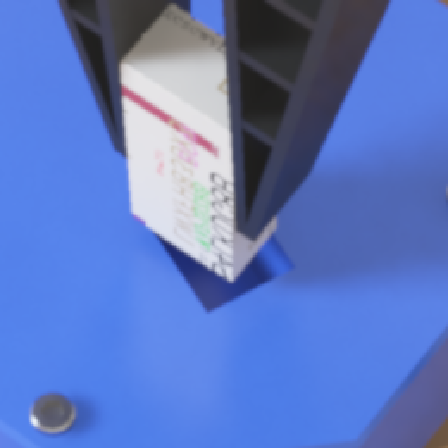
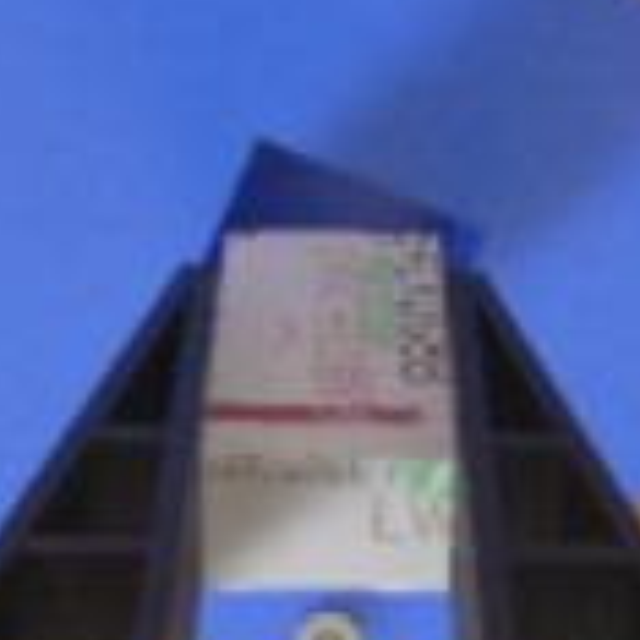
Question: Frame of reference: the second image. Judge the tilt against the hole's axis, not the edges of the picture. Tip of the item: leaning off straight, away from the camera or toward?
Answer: Toward

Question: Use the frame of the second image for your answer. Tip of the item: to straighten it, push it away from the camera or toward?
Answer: Away

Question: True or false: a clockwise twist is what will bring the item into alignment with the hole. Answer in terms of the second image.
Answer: True

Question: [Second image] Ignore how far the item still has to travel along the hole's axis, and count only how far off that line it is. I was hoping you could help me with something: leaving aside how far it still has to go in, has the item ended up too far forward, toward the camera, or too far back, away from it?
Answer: back

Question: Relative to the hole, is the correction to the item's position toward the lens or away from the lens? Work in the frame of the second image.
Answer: Toward the lens

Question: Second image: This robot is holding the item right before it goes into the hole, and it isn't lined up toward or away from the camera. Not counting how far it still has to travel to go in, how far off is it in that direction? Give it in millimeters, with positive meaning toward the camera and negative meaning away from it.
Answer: -1.2 mm
